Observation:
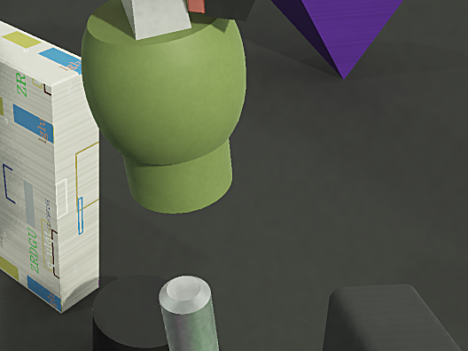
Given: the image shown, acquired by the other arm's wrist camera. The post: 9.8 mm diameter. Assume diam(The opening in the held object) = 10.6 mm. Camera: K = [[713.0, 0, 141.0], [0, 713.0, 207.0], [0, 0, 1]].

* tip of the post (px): (183, 288)
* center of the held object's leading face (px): (180, 181)
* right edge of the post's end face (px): (200, 285)
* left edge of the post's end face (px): (166, 290)
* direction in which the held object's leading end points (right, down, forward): [0.16, 0.77, 0.62]
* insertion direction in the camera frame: [0.16, 0.77, 0.62]
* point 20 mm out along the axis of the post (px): (169, 205)
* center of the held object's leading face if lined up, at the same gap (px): (162, 166)
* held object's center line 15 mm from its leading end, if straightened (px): (167, 98)
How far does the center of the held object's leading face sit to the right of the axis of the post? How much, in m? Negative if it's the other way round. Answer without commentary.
0.002
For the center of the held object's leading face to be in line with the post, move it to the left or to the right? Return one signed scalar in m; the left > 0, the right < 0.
0.002
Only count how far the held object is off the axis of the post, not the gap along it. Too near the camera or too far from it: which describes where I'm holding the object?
Too near the camera.
